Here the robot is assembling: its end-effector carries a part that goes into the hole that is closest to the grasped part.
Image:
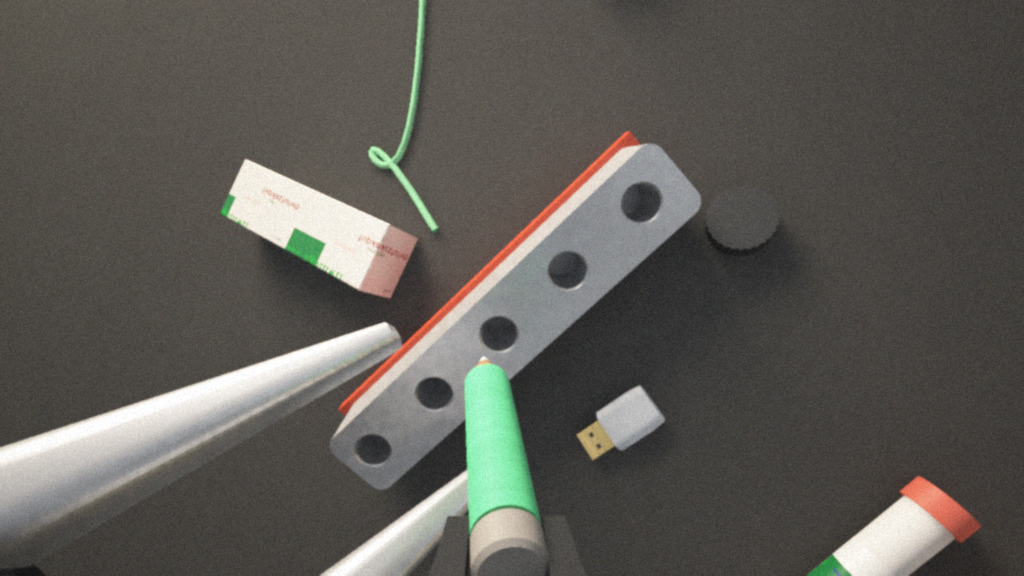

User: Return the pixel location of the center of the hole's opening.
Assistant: (499, 334)
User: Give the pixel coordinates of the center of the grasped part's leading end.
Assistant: (483, 358)
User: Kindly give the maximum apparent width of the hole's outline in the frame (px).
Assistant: 36 px
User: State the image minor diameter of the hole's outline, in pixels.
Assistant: 34 px
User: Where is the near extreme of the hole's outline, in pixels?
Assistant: (499, 317)
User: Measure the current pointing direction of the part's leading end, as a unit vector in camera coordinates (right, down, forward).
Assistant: [-0.11, -0.28, 0.95]
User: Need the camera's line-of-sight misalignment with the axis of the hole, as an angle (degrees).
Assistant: 20°
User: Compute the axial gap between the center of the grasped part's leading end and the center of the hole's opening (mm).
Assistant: 22.0 mm
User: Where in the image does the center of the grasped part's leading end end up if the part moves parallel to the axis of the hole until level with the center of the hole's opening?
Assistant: (485, 337)
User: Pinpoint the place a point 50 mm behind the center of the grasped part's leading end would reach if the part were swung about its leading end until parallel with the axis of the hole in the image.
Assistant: (477, 436)
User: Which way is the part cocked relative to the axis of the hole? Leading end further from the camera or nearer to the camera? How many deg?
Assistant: Nearer, 2°
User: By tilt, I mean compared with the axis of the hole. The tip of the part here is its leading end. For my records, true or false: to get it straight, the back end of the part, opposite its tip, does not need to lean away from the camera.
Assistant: True
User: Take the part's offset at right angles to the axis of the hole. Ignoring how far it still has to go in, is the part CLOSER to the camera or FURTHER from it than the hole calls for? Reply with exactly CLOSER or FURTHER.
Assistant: FURTHER
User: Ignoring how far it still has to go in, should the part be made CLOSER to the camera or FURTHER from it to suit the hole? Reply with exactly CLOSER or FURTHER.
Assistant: CLOSER
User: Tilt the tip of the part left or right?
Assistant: Right
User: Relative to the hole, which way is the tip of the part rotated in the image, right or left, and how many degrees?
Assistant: Left, 5 degrees
